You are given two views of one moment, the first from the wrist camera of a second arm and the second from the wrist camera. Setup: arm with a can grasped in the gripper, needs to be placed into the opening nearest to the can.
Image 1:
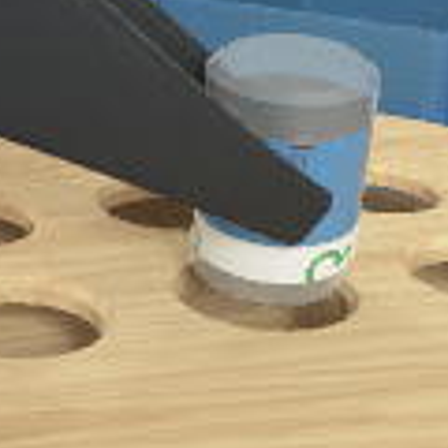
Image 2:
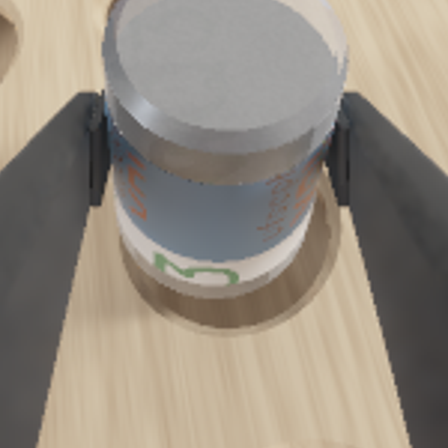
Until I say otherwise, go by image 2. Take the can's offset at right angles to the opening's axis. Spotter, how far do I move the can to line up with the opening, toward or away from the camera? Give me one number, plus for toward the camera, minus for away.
+1.5 mm
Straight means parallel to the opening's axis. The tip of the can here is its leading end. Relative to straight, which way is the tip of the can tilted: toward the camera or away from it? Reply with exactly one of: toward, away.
away
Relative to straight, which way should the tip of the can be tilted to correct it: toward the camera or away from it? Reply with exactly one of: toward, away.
toward
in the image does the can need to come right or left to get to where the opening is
right
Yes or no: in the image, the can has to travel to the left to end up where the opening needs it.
No
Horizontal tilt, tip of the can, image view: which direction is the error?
Left
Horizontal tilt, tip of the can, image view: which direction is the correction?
Right
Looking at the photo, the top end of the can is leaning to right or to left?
right
